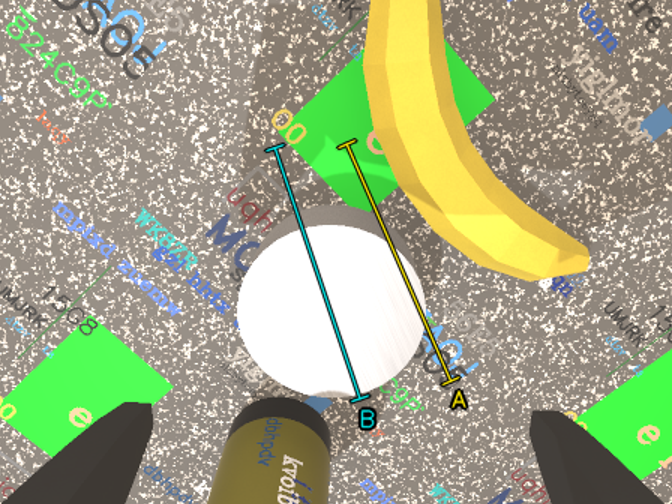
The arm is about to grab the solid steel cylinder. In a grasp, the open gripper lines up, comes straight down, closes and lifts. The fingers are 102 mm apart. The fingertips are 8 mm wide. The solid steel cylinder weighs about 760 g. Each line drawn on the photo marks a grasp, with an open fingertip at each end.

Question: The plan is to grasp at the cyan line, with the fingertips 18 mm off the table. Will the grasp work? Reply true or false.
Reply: true
